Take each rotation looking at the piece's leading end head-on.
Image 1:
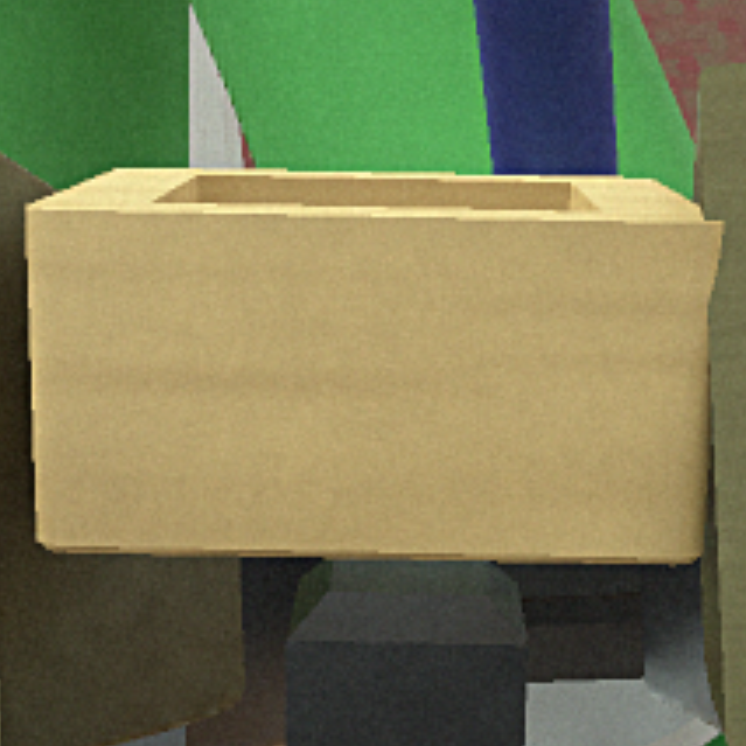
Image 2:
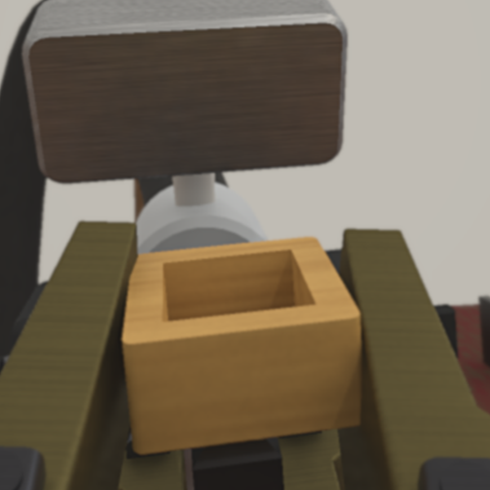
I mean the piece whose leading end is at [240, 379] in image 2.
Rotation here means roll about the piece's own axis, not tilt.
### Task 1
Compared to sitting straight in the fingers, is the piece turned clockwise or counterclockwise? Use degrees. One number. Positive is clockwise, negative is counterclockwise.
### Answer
+6
